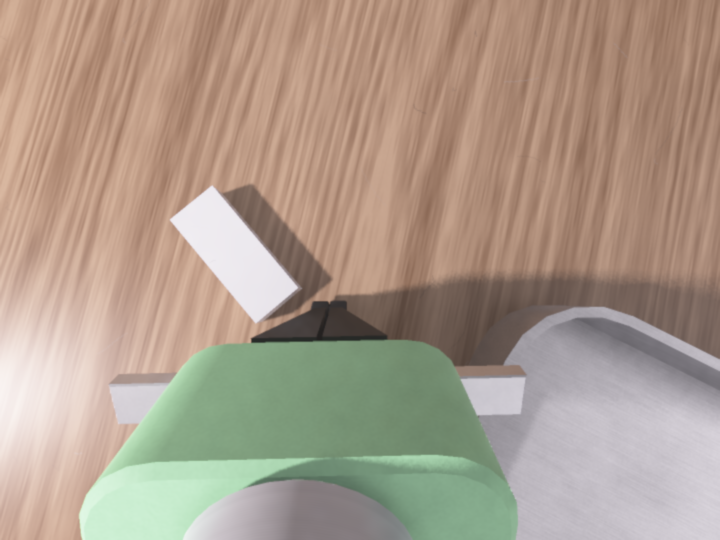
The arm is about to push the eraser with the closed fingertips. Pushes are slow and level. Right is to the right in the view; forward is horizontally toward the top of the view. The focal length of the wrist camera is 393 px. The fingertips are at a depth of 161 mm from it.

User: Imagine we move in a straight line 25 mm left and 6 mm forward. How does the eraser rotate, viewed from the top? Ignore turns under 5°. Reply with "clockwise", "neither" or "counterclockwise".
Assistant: clockwise

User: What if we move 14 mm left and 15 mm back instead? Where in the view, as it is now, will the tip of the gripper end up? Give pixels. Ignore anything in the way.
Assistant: (295, 355)
